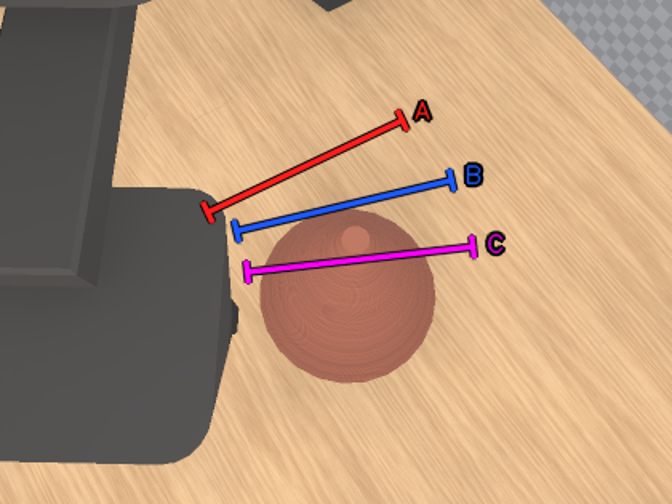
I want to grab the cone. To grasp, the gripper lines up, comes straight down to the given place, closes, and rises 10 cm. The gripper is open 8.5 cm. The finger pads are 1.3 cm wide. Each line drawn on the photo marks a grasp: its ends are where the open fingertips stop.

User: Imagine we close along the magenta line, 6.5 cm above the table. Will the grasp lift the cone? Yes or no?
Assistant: Yes
